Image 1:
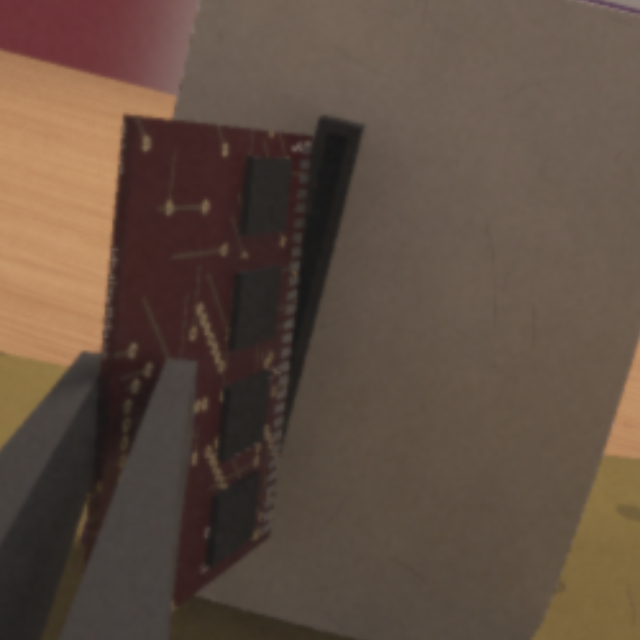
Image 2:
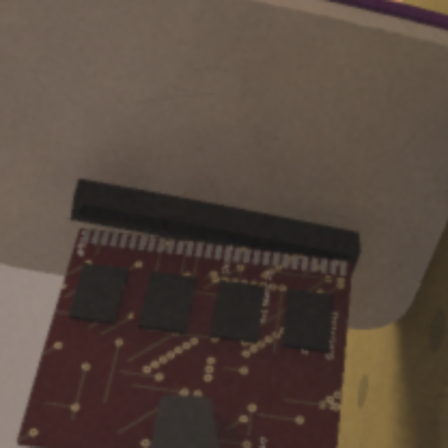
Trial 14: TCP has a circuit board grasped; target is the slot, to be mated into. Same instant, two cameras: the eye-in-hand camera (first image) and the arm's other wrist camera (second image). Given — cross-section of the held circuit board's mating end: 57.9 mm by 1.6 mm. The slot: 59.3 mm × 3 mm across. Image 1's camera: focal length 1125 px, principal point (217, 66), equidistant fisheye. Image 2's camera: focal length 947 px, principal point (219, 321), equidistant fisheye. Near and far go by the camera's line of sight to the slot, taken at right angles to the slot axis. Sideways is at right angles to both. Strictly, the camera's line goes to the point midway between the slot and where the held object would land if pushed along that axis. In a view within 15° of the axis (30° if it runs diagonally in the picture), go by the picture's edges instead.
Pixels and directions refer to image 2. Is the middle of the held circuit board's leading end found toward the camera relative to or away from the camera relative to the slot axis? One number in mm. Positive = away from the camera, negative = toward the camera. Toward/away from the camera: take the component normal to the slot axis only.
-0.3
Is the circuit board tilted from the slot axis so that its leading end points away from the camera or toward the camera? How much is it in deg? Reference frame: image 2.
toward, 14°
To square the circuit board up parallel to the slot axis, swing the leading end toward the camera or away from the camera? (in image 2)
away
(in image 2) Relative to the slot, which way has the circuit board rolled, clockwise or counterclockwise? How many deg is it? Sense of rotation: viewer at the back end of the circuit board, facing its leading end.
counterclockwise, 9°
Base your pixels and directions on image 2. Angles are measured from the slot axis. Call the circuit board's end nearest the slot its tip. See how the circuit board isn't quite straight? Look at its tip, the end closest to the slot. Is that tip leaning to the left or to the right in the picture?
Right
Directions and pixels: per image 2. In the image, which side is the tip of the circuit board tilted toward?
Right
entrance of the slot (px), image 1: (288, 334)
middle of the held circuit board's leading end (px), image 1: (286, 341)
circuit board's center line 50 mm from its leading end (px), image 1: (111, 405)
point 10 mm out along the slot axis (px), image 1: (279, 353)
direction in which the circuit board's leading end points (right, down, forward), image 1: [0.40, 0.09, 0.91]
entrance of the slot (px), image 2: (216, 234)
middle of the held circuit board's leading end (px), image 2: (214, 246)
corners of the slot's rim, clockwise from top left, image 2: (80, 203), (352, 255), (348, 266), (78, 215)
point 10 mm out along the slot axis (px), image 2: (214, 263)
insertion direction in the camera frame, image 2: [0.04, -0.66, 0.75]
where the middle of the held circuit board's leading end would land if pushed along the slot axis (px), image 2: (215, 233)
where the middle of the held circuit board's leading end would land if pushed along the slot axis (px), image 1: (290, 333)
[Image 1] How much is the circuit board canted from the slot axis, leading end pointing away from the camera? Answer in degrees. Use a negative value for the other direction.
+1
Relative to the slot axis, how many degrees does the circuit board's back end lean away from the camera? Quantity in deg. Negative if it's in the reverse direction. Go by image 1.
-1
